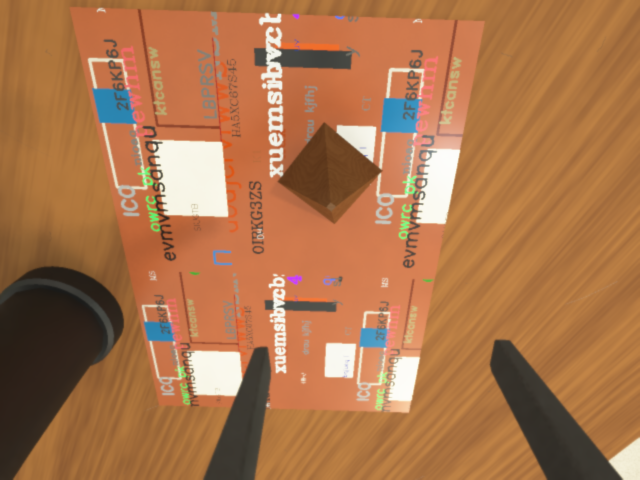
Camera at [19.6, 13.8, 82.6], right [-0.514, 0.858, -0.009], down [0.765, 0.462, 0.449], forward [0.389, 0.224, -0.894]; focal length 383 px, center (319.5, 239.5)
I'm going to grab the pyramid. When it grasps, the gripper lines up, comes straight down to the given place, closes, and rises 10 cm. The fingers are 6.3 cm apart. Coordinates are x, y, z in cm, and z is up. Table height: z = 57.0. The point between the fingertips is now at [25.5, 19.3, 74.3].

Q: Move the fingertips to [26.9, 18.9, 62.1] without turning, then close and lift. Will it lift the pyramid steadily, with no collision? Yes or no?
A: No

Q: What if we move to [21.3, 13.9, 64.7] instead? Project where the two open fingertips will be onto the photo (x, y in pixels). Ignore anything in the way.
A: [232, 89] and [377, 81]

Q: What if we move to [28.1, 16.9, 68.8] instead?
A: [209, 282] and [356, 277]

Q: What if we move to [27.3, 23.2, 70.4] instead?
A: [343, 356] and [496, 352]
